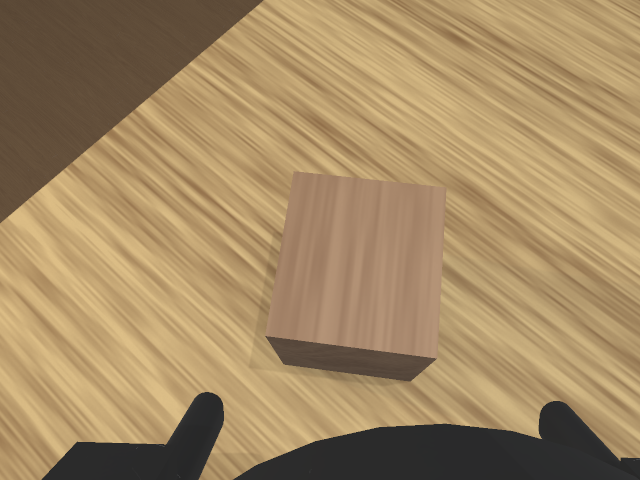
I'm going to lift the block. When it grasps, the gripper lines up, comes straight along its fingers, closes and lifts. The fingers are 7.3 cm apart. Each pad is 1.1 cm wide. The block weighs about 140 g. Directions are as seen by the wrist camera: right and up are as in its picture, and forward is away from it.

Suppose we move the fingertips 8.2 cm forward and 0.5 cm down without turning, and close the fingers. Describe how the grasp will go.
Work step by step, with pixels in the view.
Open fingertips: [262, 355] and [448, 359]
Their height above the table: 3.2 cm
Way in: clear.
The fingers overlap it by 1.9 cm from their tips.
Width at the pads: 5.6 cm
Once gripped, the pads press on it about 10° from head-on.
Weight: about 140 g
Center of mass: [356, 285]
The pads can hold that.
Answer: It's held firmly, and lifts cleanly.

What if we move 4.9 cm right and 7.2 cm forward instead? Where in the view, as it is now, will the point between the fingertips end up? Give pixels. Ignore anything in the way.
[489, 350]

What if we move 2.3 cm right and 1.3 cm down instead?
[474, 469]

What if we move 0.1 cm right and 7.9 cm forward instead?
[357, 346]

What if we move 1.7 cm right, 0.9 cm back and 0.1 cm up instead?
[460, 425]

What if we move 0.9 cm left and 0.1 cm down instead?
[338, 416]

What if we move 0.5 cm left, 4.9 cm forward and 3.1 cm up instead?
[348, 269]

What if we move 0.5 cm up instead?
[379, 393]
